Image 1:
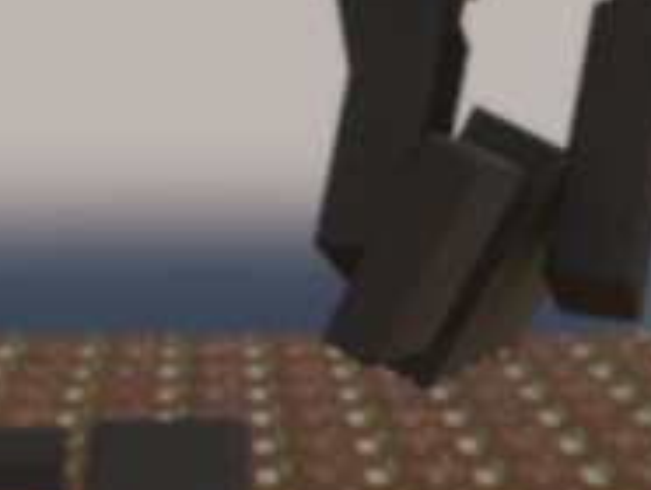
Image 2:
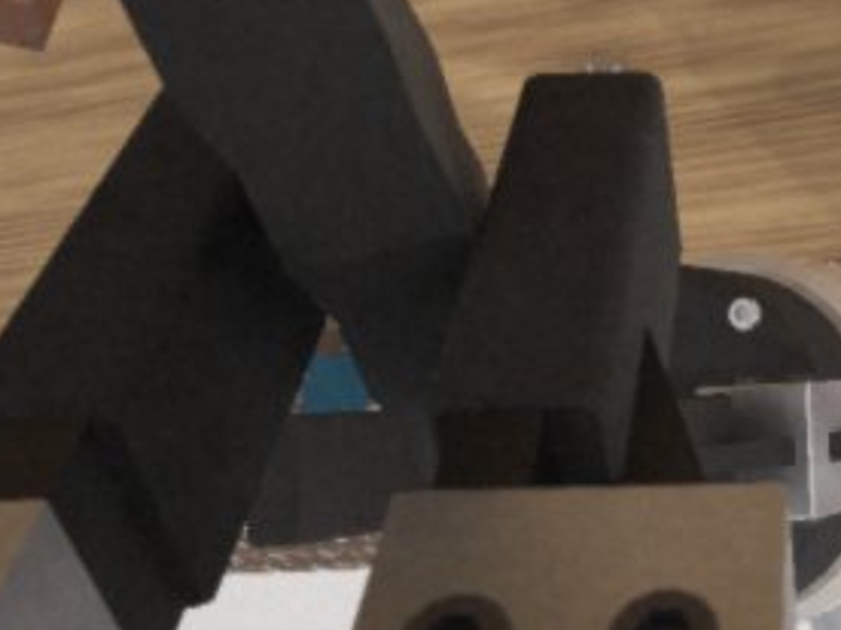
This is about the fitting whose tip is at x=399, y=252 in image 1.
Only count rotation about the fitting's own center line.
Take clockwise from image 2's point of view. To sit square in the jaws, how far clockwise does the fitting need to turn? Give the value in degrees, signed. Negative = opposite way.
+21
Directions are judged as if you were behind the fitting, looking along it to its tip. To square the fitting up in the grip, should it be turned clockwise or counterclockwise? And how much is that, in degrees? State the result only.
clockwise, 21°
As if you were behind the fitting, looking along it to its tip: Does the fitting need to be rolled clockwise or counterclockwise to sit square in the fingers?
clockwise
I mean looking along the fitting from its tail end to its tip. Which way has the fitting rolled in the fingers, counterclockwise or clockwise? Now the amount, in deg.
counterclockwise, 21°
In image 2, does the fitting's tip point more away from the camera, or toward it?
away
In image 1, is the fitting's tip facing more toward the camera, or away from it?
toward
